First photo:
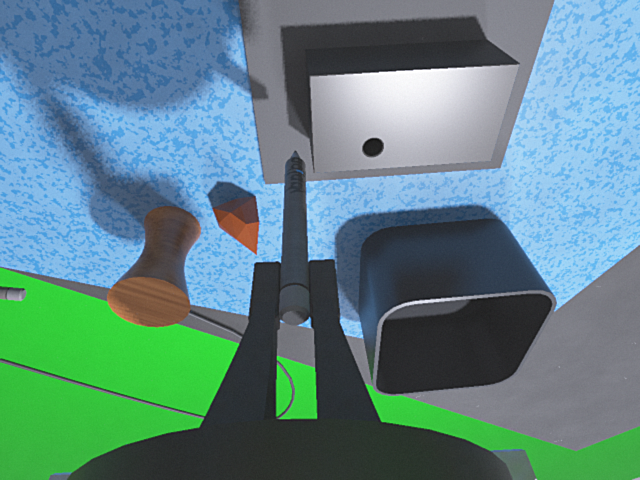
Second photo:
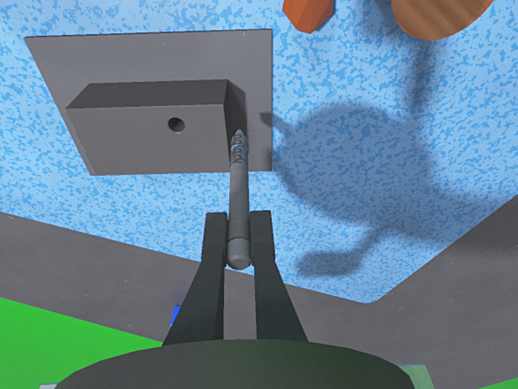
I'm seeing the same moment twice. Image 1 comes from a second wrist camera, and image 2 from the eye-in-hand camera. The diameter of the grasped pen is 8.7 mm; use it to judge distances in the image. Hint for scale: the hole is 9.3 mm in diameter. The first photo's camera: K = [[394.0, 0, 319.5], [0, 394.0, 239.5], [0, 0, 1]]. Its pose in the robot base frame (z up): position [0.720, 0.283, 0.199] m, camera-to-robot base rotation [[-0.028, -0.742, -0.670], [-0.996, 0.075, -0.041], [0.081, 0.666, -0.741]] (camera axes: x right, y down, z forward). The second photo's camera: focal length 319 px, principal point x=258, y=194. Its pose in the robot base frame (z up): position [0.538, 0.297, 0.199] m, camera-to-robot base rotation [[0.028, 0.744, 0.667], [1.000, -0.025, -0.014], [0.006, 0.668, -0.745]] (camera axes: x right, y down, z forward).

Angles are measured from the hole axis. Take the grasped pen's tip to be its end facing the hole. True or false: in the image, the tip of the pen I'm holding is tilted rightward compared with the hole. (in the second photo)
False
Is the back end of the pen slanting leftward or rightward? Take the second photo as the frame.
It slants rightward.
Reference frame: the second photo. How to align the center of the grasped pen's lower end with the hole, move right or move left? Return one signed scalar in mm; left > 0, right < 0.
34.6
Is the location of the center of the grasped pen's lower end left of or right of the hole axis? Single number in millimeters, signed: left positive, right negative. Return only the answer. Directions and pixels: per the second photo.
-34.6
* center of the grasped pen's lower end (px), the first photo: x=295, y=151
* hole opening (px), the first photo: x=373, y=147
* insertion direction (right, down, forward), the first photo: [-0.08, -0.67, 0.74]
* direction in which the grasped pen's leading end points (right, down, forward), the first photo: [-0.04, -0.67, 0.74]
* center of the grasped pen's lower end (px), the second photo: x=239, y=128
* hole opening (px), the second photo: x=176, y=125
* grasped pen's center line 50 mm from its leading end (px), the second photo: x=239, y=186
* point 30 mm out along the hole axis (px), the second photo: x=165, y=156
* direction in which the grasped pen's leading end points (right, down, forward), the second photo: [-0.04, -0.67, 0.74]
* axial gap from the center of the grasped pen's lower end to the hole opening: 2.2 mm
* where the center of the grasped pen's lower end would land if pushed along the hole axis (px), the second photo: x=239, y=126
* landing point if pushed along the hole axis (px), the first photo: x=295, y=148
